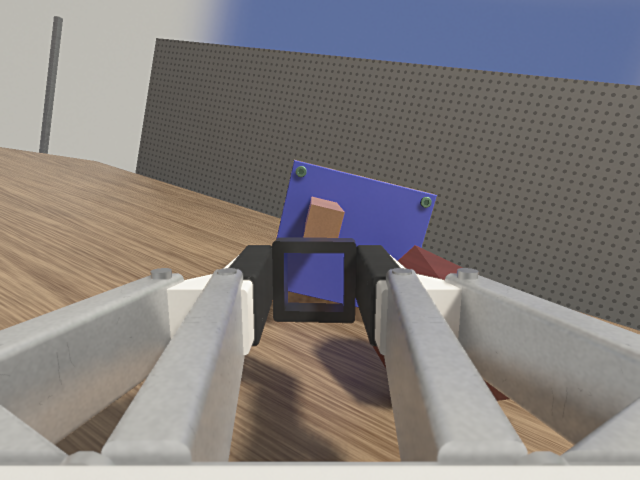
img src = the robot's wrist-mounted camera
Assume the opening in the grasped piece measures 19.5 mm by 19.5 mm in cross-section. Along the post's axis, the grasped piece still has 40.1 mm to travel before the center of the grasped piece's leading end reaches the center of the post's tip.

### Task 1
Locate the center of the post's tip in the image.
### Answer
(324, 224)
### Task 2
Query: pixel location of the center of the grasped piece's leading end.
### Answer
(315, 276)
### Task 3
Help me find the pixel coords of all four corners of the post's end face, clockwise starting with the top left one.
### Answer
(311, 204), (344, 212), (336, 245), (303, 237)
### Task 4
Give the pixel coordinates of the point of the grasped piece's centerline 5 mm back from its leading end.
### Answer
(314, 279)
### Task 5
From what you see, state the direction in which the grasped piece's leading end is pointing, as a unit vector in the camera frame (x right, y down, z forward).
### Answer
[0.06, -0.17, 0.98]
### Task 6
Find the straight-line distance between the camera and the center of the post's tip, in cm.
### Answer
17.2 cm
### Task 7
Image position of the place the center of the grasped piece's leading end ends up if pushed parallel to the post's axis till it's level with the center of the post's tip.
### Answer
(314, 253)
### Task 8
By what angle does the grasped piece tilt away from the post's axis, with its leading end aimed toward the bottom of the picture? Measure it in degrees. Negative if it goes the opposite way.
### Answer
1
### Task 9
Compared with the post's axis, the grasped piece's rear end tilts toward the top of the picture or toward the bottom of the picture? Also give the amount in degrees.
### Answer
1 deg up
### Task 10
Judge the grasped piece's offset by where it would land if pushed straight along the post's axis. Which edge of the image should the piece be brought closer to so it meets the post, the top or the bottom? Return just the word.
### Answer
top
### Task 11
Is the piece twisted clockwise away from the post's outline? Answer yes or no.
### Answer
No
